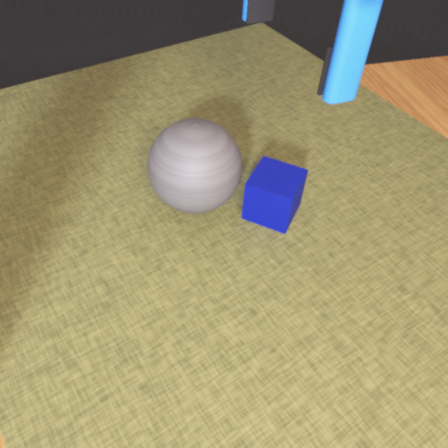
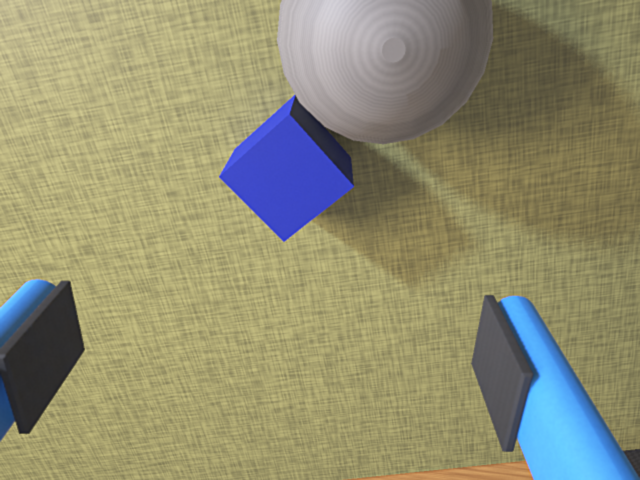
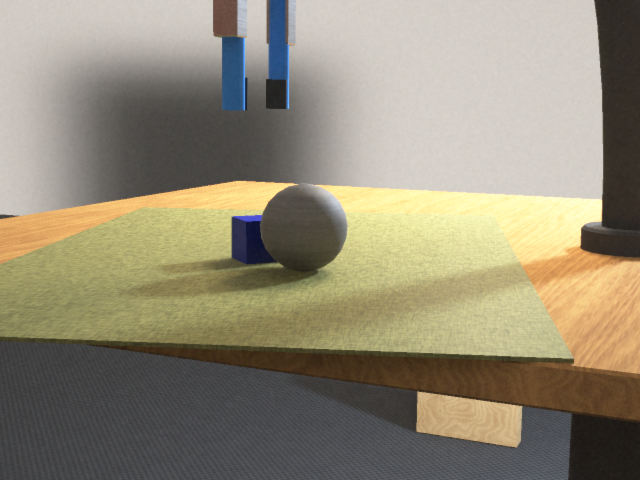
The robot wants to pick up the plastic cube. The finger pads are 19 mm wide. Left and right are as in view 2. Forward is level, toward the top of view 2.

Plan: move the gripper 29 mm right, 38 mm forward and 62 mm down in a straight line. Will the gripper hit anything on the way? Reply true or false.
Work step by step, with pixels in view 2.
Path of the gripper's tip: (277, 322) to (389, 97)
Height above the table: 131 mm to 69 mm
Nothing is in the way.
Answer: false
